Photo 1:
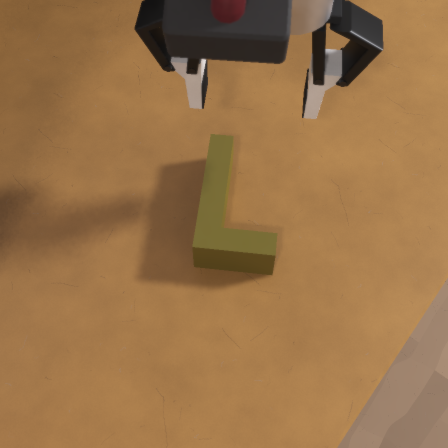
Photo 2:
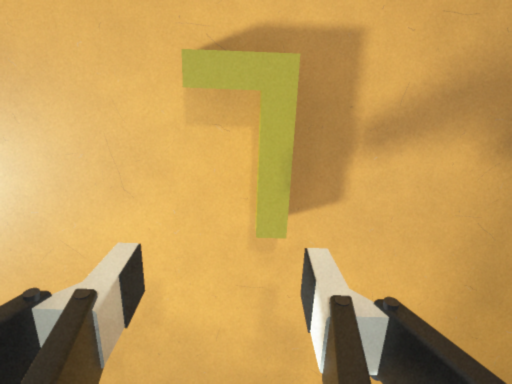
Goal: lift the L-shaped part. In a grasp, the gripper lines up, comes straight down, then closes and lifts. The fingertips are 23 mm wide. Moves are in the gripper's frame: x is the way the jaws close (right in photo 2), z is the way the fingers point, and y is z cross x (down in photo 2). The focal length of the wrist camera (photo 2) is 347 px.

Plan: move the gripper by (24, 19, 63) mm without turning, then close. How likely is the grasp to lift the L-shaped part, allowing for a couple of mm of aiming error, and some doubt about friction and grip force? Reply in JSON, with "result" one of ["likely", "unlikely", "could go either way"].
{"result": "likely"}

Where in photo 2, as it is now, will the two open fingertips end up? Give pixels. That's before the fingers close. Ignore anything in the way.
(216, 237) and (325, 240)
